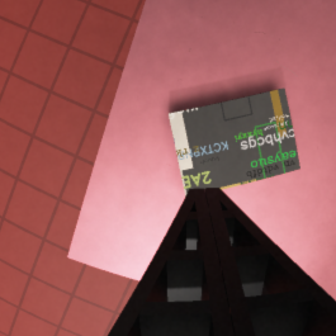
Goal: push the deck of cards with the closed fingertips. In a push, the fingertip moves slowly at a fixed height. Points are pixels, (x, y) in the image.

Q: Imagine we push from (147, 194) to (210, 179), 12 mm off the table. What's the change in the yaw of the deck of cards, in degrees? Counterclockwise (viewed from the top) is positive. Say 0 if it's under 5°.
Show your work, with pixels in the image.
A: In the image, it goes mostly right.
The center of mass is at (234, 142).
The push's line passes below the center of mass.
Pushing right, below the center of mass, turns it counterclockwise.
Answer: 12
